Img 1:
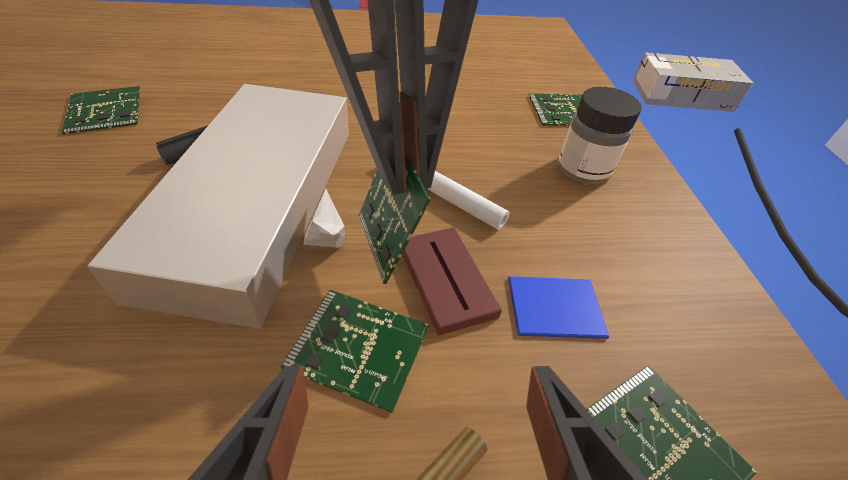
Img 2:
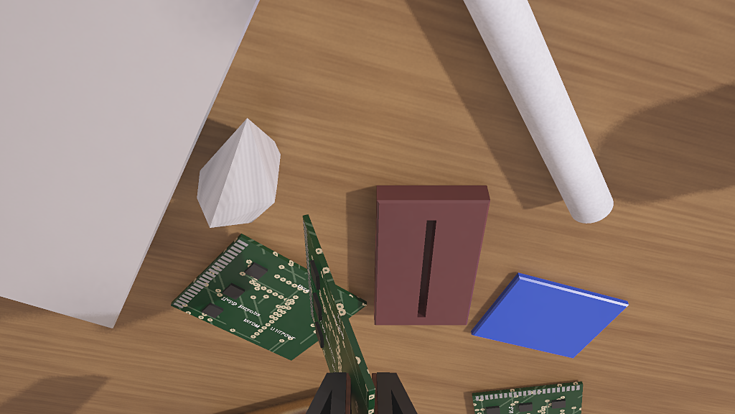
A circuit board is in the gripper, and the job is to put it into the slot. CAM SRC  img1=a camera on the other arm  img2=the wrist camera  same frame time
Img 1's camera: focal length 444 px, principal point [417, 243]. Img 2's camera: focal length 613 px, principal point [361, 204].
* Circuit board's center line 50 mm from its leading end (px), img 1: [407, 169]
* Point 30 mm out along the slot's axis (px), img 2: [434, 350]

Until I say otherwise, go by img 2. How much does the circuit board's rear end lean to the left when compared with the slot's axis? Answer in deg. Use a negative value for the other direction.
-19

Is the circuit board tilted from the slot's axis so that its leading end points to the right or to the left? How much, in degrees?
Left, 19°
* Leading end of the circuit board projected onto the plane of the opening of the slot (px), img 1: [371, 265]

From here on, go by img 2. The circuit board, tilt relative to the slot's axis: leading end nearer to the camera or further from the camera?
Nearer

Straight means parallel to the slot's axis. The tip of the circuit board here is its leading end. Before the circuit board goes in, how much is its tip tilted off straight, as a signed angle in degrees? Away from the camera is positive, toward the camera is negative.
-3°

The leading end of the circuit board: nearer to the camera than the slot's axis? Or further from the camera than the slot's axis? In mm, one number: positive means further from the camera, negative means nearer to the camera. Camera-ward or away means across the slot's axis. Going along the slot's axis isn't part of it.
-17.6

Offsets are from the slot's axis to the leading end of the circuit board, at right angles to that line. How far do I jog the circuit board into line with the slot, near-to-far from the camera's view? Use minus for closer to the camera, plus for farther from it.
+17.6 mm
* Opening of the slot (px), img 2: [426, 272]
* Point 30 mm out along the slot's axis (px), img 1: [455, 233]
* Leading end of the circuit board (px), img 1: [371, 248]
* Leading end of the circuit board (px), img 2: [309, 269]
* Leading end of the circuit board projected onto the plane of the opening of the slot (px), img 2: [312, 236]
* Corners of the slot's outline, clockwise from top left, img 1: [429, 242], [434, 241], [469, 309], [464, 310]
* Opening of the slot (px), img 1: [448, 273]
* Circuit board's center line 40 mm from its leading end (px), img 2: [351, 388]

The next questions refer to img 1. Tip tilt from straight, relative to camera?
5° toward the camera.

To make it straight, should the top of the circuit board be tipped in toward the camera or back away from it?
It should be tipped 5 degrees in toward the camera.

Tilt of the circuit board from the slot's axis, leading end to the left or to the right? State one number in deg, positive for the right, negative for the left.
-18

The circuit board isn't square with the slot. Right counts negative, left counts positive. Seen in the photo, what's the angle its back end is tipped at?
-18°
